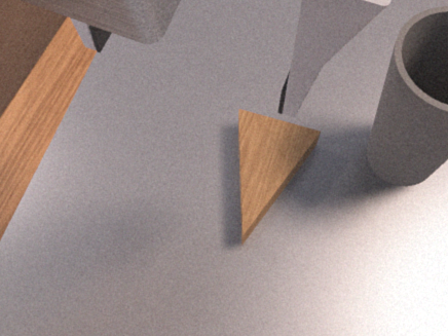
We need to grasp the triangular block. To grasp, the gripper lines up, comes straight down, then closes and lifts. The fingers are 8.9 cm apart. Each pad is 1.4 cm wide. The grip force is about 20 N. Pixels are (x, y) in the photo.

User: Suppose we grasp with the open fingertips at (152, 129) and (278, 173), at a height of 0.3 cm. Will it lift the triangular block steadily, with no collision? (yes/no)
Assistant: no
